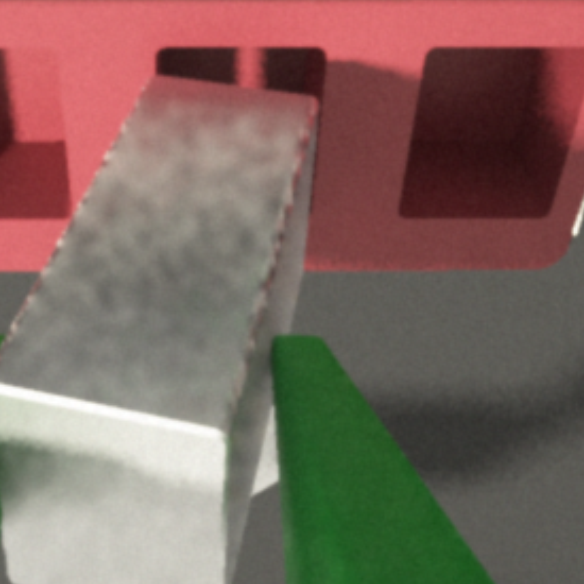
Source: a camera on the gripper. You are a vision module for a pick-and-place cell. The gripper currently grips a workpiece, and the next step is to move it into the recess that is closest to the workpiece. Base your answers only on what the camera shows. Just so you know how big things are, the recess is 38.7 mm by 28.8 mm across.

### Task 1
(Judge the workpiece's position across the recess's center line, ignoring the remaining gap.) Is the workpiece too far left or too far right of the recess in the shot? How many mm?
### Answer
Left, 2.0 mm

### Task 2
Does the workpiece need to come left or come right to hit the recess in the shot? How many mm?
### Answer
Right, 2.0 mm

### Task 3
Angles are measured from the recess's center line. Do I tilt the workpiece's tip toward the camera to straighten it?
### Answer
Yes.

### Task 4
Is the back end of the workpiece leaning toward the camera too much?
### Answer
Yes

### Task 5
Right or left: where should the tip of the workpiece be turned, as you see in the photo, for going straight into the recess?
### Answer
left

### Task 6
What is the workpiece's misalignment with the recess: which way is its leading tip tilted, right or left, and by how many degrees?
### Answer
Right, 14 degrees
